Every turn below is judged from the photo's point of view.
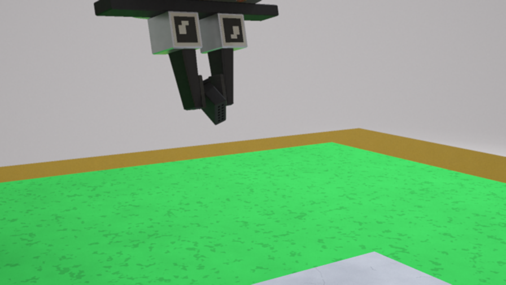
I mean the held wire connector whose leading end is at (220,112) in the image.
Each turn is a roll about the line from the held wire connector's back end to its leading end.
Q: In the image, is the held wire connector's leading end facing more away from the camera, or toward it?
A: toward

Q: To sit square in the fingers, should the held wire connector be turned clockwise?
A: yes
